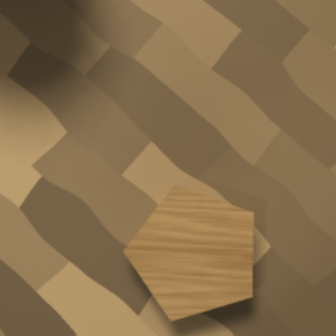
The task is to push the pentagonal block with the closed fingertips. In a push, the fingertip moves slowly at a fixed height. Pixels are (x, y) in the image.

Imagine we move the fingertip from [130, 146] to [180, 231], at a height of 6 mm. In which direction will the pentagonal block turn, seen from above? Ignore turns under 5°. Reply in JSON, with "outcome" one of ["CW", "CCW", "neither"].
{"outcome": "neither"}
